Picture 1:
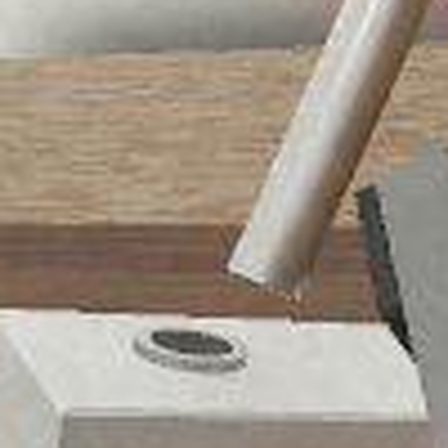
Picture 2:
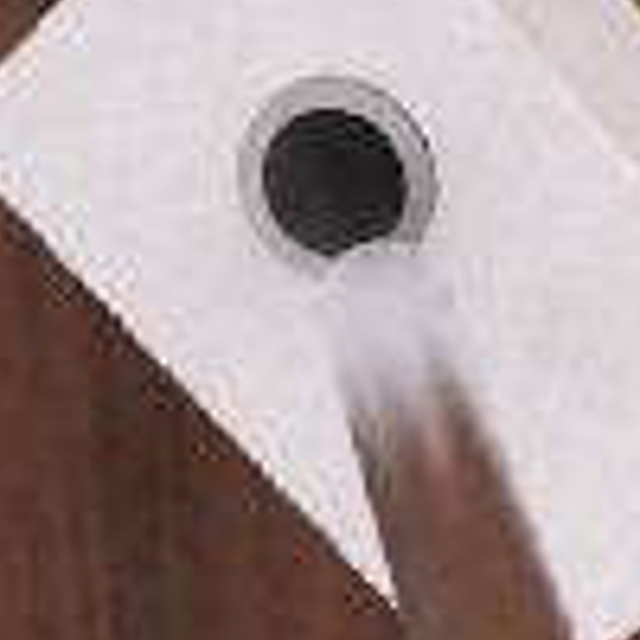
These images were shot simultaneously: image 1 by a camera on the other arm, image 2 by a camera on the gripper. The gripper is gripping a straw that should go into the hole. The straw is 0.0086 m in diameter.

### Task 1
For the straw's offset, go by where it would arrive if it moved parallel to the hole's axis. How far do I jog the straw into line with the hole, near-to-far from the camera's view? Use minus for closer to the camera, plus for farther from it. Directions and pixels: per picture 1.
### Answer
-2.1 mm
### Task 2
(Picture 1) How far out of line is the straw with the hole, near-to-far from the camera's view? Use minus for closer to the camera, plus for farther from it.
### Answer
+2.1 mm
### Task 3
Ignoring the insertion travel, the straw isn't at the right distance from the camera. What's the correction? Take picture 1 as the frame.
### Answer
Bring it closer to the camera.
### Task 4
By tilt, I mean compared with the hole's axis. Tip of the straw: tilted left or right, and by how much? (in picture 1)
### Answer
Left by 15°
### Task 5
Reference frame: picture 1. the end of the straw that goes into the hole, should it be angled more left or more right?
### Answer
right
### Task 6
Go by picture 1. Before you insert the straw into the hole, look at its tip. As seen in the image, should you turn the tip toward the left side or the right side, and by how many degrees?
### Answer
The right side, 15 degrees
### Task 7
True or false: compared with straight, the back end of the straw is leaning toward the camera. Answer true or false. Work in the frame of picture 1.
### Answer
false
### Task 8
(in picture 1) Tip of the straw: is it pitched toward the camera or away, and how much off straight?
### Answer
Toward, 14°
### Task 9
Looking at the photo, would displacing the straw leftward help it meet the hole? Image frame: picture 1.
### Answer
Yes
